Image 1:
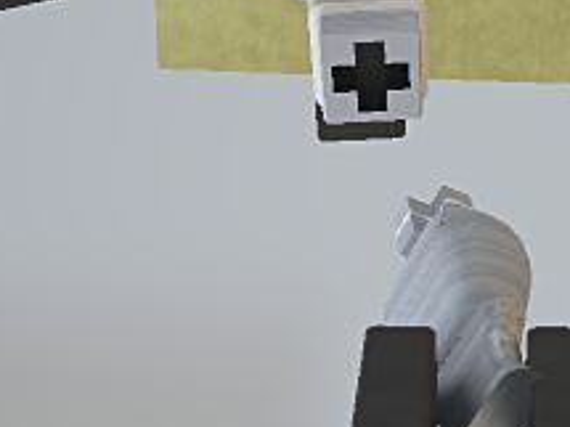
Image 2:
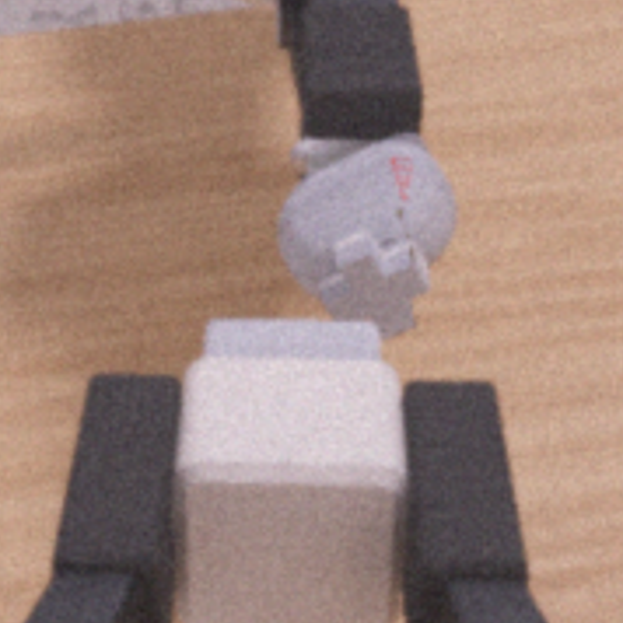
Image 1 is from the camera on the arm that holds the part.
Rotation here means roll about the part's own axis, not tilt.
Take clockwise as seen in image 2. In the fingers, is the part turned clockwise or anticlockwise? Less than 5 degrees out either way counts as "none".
Anticlockwise

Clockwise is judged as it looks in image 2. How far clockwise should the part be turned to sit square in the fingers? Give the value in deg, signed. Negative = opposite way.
28.9
